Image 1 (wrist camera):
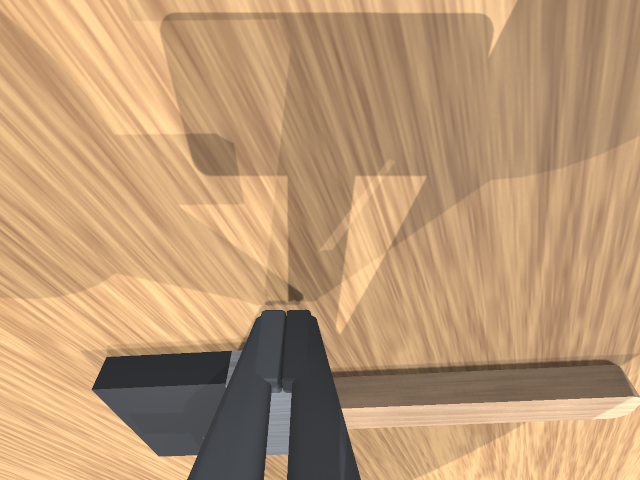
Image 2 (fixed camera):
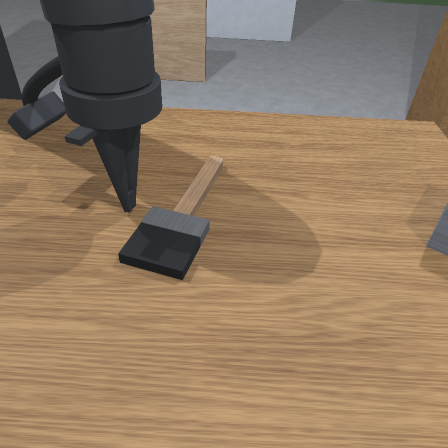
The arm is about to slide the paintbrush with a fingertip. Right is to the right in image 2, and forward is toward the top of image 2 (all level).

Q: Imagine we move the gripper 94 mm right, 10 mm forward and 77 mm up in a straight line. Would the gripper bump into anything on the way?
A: No.
